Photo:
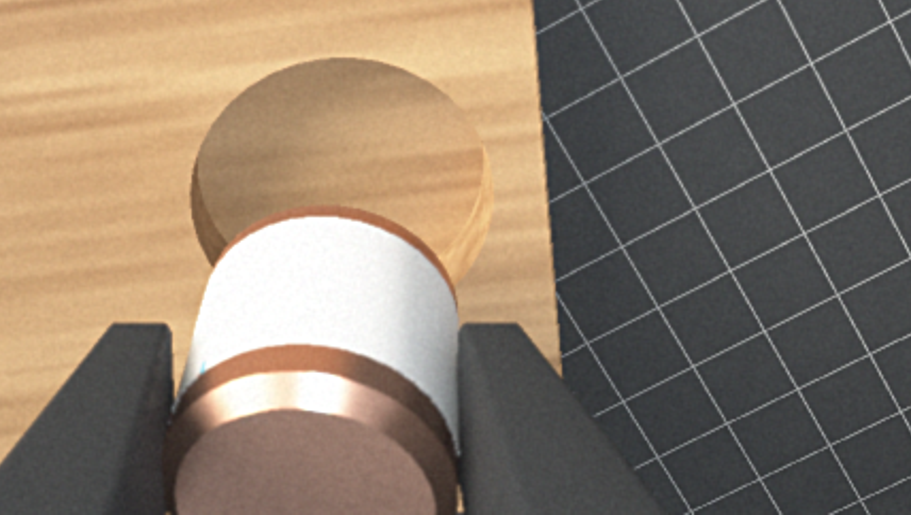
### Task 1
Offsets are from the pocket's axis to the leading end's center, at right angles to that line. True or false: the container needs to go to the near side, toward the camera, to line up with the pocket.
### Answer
True
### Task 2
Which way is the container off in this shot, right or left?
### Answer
It's off to the left.
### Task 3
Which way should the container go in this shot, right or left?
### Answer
It should go right.
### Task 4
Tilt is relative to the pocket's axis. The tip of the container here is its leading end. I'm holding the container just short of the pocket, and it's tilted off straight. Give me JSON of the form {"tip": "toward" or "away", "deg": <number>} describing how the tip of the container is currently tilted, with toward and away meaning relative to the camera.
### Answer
{"tip": "toward", "deg": 8}
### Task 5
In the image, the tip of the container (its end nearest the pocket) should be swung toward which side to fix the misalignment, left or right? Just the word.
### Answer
left
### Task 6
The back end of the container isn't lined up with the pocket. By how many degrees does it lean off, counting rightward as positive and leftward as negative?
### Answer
-6°
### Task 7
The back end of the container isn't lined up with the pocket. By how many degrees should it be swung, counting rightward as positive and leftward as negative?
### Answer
+6°
